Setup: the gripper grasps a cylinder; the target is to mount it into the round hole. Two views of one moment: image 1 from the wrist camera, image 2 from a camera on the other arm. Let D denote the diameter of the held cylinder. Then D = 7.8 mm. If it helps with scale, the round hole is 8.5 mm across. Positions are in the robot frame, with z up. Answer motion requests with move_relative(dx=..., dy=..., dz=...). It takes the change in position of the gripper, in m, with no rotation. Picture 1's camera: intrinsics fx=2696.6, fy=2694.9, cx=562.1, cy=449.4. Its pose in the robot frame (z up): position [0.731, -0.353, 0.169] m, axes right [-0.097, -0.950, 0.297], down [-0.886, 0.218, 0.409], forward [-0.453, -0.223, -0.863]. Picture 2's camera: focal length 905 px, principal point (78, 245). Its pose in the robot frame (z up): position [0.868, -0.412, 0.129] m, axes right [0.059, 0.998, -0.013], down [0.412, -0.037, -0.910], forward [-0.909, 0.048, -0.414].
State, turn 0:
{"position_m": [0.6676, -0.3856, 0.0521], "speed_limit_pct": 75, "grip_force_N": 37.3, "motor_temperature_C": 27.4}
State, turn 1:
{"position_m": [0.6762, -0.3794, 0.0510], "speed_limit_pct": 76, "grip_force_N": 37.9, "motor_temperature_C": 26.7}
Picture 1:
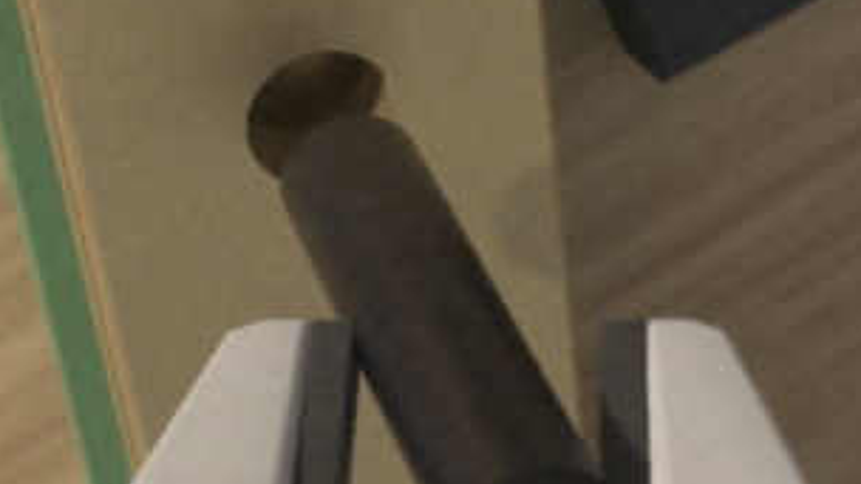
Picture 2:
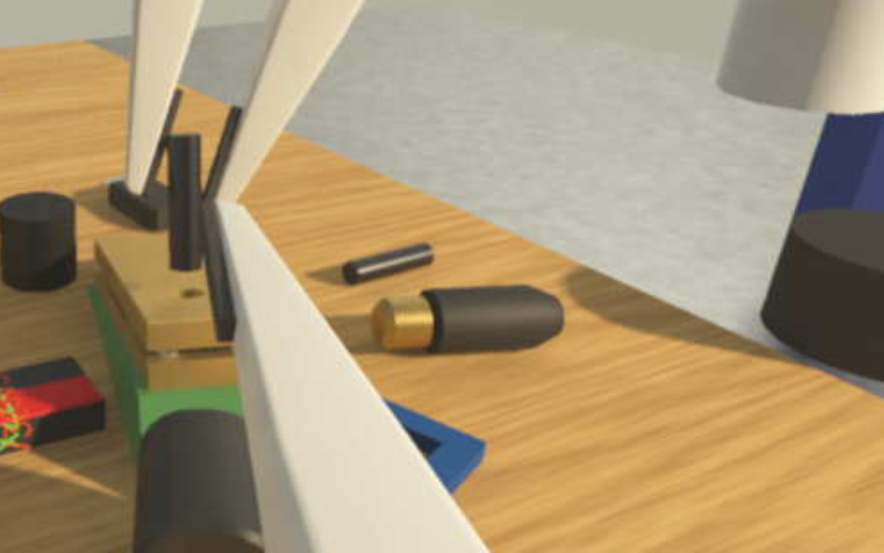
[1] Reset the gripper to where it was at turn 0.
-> move_relative(dx=-0.0086, dy=-0.0062, dz=0.0011)
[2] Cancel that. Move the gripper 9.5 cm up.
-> move_relative(dx=0.0000, dy=0.0000, dz=0.0950)
